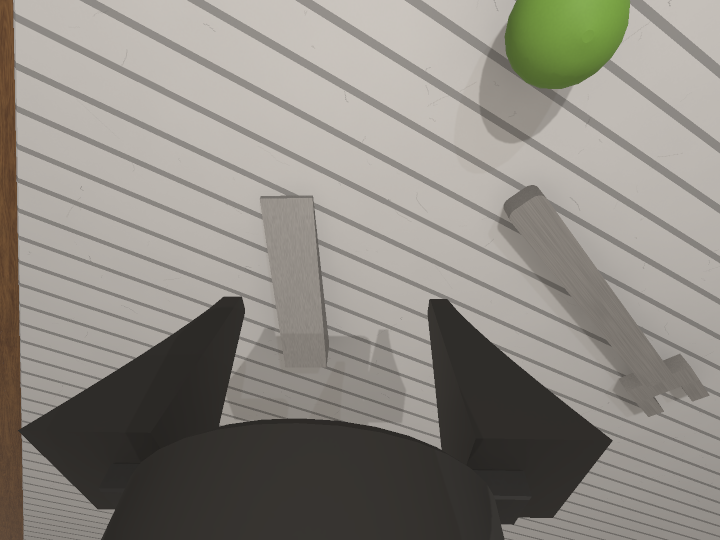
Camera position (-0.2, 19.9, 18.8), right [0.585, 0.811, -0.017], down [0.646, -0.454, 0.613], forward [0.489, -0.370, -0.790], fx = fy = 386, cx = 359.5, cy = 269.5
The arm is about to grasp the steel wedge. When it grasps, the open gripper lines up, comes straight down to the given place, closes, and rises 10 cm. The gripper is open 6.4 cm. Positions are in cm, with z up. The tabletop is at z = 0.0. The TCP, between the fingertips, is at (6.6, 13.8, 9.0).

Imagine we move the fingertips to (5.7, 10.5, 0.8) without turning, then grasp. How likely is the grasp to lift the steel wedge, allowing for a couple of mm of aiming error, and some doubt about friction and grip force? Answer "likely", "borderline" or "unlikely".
unlikely
